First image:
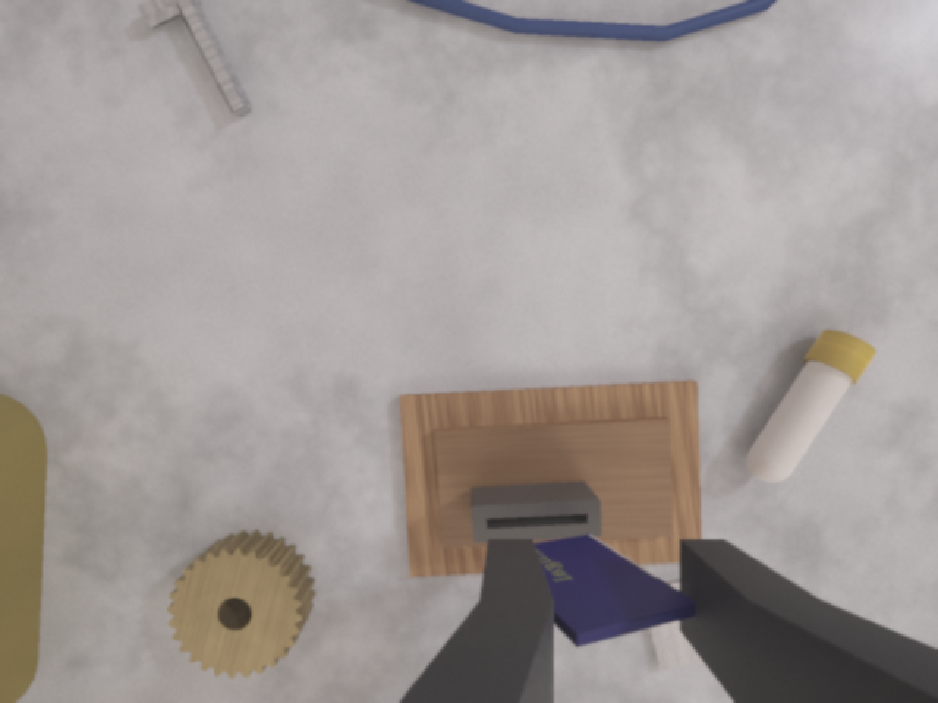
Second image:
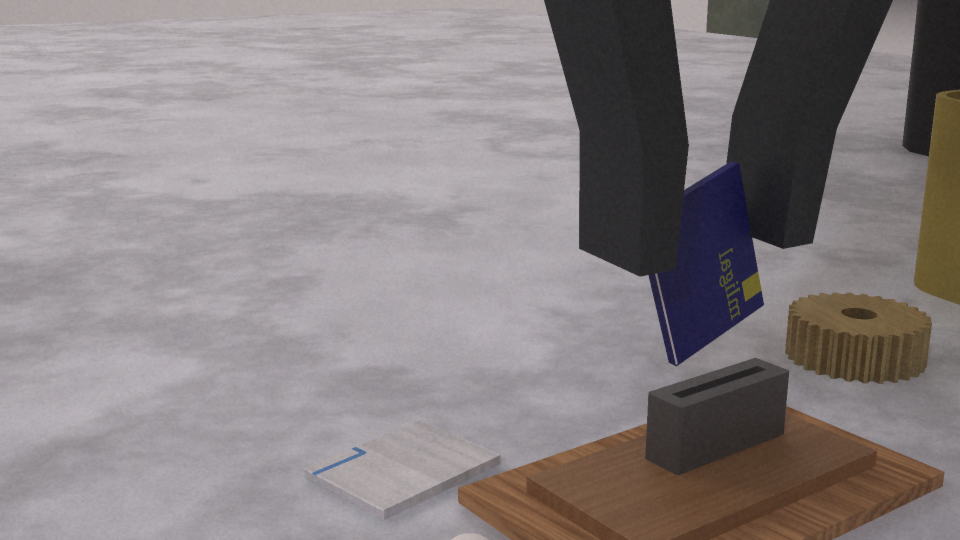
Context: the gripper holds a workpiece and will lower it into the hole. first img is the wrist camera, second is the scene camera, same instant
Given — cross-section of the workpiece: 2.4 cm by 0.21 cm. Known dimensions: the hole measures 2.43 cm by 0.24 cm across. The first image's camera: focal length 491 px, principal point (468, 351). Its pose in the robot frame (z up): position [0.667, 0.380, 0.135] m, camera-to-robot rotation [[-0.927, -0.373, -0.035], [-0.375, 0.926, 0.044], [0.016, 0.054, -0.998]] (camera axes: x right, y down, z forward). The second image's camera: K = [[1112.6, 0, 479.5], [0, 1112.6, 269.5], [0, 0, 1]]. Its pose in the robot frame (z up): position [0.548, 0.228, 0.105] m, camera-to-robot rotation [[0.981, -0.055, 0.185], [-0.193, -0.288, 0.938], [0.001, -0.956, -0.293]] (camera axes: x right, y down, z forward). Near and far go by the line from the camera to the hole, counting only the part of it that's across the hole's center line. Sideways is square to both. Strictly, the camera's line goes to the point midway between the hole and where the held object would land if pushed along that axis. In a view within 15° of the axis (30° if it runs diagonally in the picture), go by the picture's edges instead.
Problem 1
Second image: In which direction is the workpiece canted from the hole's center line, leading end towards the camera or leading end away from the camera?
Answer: away

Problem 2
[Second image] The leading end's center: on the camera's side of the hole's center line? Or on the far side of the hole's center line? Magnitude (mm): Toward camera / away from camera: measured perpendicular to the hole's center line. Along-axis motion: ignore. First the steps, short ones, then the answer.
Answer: The second image: leading end at (717, 334), hole at (720, 381)
The first image: leading end at (542, 546), hole at (537, 521)
Let g be the gap along the axis, d the offset away from the second image's camera, and s the offset to the right in the second image
s ≈ -1.2 mm
In the second image it looks 9.1 mm out along the axis: 0.93 g + 0.38 d = 9.1
In the first image it looks -0.8 mm across the axis (right is positive): -0.92 d - 0.39 s = -0.8
Solving: g = 9.2 mm, d = 1.4 mm
=> far side, 1.4 mm

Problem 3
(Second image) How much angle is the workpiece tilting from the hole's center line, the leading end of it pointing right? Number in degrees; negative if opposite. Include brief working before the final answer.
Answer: Leading end at (717, 334)
30 mm back along its center line: (690, 200)
If it were straight, that would be at (727, 182)
The difference has a component of 35.6 px left
At about 5.55 px/mm, that's 35.6 / 5.55 = 6.4 mm
Its back end leans asin(6.4 / 30) = 12° that way, so its leading end points right
=> 12

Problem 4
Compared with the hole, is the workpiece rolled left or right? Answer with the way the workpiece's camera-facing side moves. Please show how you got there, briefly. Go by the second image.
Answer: Across its leading end, its midline runs from (672, 365) to (760, 304)
Matched to the hole, that would run from (674, 366) to (758, 303)
So it's rolled about 3° left
=> left

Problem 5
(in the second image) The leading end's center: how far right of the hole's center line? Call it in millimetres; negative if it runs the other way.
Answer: -1.2

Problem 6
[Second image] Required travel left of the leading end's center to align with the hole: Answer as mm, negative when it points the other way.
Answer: -1.2

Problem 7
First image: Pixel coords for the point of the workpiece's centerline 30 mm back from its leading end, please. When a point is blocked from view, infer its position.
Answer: (633, 618)

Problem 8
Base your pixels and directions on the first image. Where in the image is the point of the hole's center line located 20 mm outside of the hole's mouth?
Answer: (552, 561)

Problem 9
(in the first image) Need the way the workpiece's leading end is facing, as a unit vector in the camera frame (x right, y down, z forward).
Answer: [-0.35, -0.02, 0.94]

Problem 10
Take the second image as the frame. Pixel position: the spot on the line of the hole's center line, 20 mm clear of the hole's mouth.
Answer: (727, 283)

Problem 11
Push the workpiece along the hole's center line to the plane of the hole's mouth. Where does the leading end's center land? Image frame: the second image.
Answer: (714, 378)

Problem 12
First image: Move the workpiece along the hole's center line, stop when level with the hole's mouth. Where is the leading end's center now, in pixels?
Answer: (536, 528)
